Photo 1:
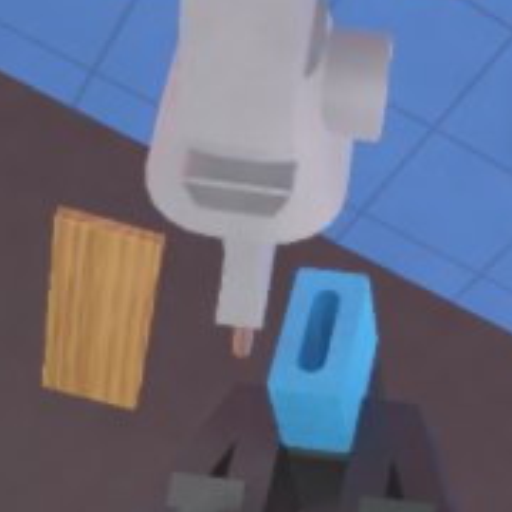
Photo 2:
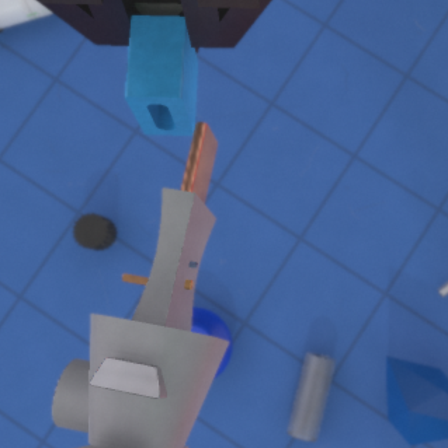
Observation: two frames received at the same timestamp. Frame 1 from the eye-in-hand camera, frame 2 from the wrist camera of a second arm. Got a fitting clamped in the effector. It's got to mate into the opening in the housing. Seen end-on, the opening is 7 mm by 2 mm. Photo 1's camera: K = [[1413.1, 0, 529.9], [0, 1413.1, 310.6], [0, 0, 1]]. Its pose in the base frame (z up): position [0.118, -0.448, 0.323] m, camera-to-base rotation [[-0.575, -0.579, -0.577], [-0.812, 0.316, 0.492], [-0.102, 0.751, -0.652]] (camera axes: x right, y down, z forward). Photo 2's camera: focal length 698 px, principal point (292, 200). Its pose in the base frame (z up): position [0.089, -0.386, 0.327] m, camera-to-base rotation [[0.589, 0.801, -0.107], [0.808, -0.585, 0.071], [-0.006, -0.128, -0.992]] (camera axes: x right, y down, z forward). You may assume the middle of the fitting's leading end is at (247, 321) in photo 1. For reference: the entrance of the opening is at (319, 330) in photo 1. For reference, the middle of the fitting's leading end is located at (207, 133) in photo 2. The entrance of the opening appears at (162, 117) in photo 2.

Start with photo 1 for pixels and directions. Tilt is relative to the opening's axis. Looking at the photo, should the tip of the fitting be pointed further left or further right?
It should be pointed further right.

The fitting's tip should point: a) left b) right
b

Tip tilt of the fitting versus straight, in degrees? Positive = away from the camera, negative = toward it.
+4°

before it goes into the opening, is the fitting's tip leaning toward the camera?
no

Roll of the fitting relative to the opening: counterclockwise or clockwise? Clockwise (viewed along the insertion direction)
counterclockwise
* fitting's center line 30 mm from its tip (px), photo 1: (257, 10)
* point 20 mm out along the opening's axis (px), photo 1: (282, 142)
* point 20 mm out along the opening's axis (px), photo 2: (148, 326)
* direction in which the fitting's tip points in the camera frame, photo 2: [0.18, -0.95, 0.24]
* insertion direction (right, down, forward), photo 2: [0.02, -0.97, 0.24]
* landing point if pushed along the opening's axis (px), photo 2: (208, 114)
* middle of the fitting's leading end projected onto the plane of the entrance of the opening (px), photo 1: (251, 335)
